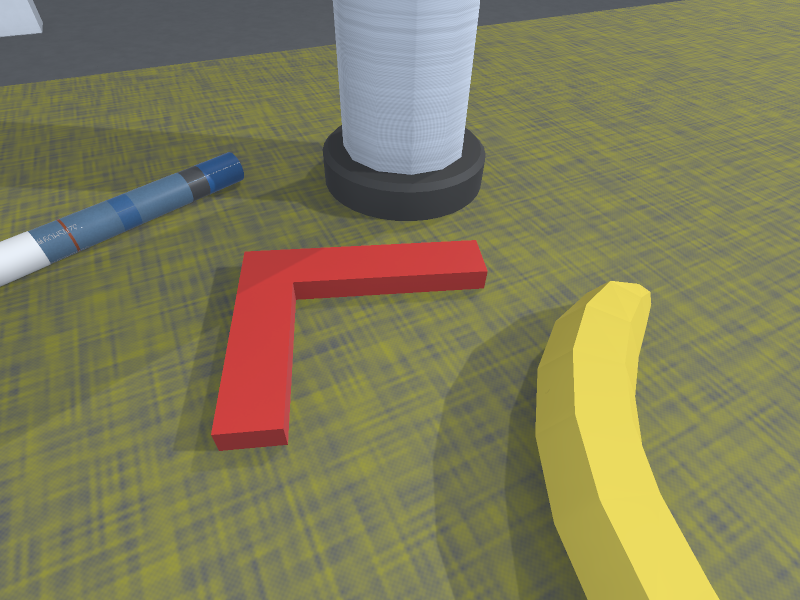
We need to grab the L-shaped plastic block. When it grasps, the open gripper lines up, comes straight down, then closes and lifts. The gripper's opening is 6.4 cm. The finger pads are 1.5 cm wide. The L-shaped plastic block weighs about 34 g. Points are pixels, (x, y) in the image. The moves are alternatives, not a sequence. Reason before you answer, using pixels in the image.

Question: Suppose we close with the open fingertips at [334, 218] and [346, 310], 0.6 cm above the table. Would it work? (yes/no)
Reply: Way in: clear.
The fingers overlap it by 0.4 cm from their tips.
Width at the pads: 2.1 cm
Once gripped, the pads press on it head-on.
Weight: about 34 g
Center of mass: [328, 300], 1.9 cm horizontally from the middle of where it's gripped
The pads can hold that.
Answer: yes

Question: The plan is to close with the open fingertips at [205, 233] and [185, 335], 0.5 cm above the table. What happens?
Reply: Way in: clear.
Between the pads: nothing. They close 1.0 cm to the side of it.
Answer: The fingers miss it, and close on air.
